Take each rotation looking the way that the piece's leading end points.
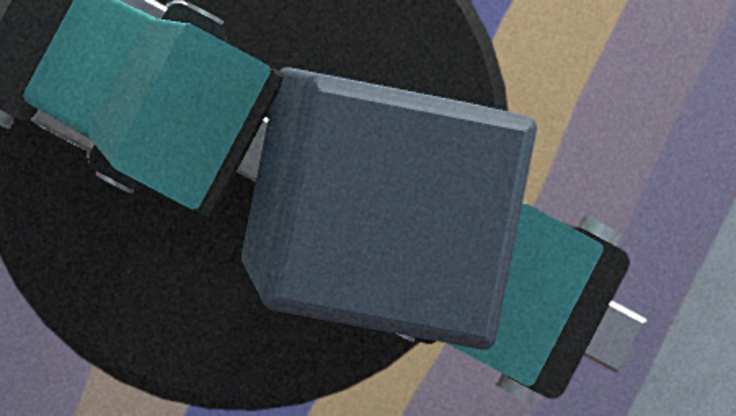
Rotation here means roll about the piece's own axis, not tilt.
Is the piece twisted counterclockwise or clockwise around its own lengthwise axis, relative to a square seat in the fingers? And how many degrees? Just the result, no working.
Clockwise, 17°
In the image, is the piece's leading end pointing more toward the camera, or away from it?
Toward
